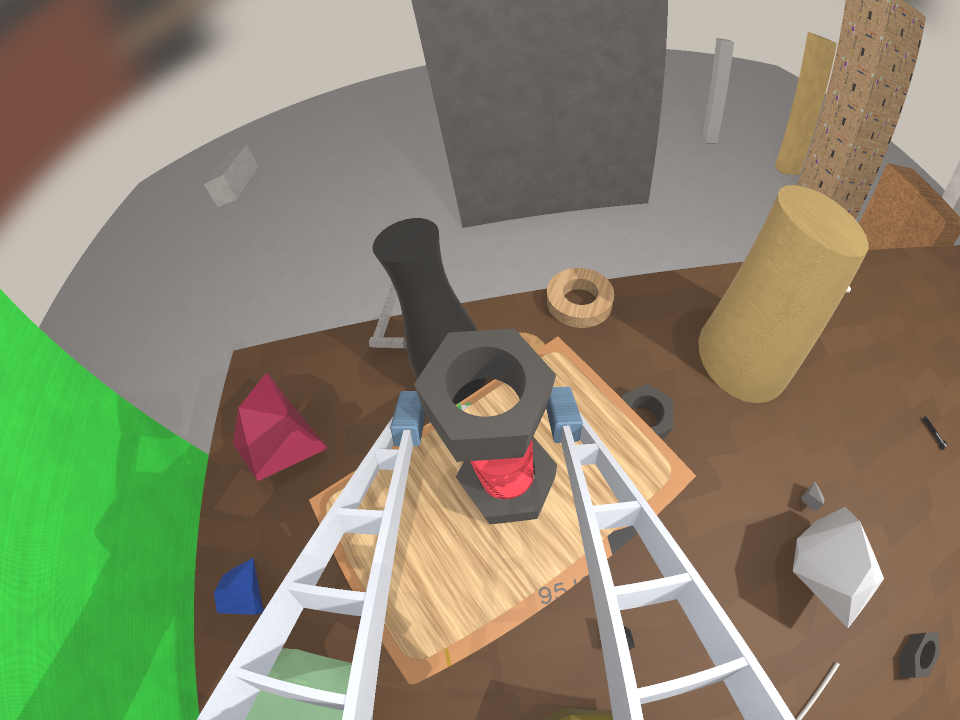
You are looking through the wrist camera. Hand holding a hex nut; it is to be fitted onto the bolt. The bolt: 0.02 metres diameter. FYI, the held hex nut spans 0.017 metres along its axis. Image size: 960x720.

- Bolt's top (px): (498, 443)
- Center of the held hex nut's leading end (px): (486, 408)
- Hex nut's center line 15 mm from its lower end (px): (485, 383)
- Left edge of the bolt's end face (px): (469, 451)
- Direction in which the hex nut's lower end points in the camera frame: [0.03, 0.56, 0.83]
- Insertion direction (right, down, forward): [0.14, 0.56, 0.82]
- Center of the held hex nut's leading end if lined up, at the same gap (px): (497, 438)
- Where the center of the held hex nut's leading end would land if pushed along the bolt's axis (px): (488, 415)

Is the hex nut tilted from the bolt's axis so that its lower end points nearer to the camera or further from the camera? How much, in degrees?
Further, 2°

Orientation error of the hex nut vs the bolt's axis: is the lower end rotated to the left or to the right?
Left

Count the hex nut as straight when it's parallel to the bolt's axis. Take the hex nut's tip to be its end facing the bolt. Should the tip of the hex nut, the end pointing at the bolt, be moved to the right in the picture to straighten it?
Yes

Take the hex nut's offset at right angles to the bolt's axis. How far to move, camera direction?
10 mm toward the camera.

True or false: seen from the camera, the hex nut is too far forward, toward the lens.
False

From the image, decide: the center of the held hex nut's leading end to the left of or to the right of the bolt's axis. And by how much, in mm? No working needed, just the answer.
Left, 1 mm
